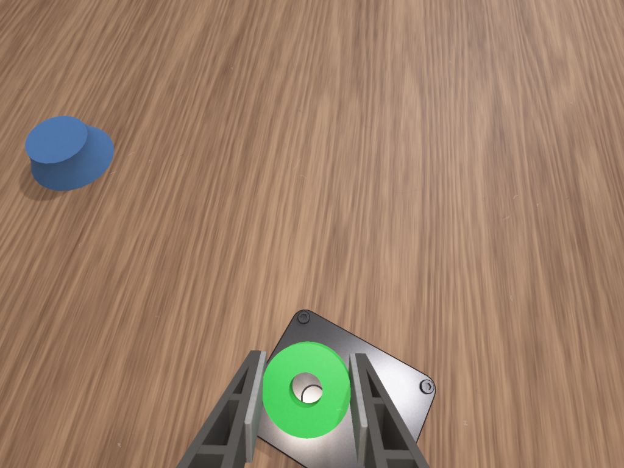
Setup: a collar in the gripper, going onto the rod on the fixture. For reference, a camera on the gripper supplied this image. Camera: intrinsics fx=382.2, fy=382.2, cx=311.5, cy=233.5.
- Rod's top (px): (313, 397)
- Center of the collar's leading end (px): (308, 385)
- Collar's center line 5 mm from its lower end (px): (306, 388)
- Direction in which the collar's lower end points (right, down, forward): [0.12, 0.18, 0.98]
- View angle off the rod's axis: 2°
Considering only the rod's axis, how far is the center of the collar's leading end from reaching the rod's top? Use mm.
Can't tell exactly from nearly end-on: roughly 7 to 25 mm. A look from the side would settle it.
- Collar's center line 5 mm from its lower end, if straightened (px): (308, 384)
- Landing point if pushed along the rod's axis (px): (308, 388)
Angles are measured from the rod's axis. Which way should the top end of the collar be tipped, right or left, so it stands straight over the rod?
It should be tipped right.
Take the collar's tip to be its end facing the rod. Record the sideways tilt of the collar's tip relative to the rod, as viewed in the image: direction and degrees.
Right, 8°
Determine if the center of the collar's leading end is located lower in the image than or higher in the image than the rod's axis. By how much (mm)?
4 mm higher
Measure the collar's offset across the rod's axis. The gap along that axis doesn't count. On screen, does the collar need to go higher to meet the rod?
No
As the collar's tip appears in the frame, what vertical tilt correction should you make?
Tip tilted down
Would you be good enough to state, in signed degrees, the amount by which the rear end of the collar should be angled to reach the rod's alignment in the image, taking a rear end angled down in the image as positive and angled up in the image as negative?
-15°
